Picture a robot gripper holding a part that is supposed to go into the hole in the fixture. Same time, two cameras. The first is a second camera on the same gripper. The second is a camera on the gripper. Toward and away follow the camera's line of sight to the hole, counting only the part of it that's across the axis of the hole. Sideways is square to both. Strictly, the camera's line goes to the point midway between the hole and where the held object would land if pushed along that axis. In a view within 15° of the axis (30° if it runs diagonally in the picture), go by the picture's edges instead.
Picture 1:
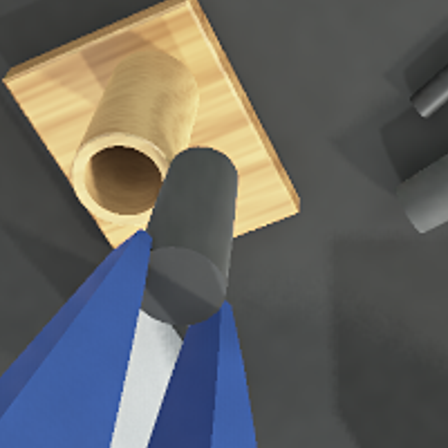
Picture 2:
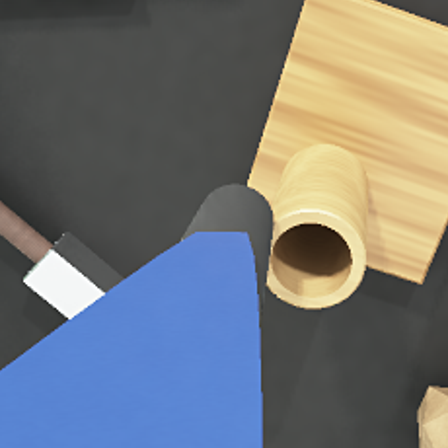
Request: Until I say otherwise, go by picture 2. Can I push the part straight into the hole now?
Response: No. Shift the part 14.6 mm right and 4.7 mm to the far side. Then guide it straight in.
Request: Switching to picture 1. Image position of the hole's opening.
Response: (123, 181)
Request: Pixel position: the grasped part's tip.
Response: (203, 177)
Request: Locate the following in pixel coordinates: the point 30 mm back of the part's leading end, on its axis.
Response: (181, 269)
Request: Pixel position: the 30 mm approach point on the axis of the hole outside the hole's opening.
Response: (93, 268)
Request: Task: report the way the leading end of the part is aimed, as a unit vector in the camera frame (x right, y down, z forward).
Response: [-0.02, -0.59, 0.81]
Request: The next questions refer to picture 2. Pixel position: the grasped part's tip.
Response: (236, 219)
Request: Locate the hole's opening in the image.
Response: (311, 261)
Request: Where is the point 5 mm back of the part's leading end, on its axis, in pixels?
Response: (233, 230)
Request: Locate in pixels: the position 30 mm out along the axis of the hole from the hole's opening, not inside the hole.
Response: (297, 342)
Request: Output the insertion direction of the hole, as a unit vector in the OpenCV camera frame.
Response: [0.04, -0.40, 0.91]
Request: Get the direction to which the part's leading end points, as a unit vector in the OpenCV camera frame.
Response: [0.01, -0.40, 0.92]
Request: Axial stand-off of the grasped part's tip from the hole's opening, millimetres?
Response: 2.5 mm
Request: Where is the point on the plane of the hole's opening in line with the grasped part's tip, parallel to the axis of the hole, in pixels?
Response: (238, 214)
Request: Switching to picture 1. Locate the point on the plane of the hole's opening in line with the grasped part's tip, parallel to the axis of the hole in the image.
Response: (204, 171)
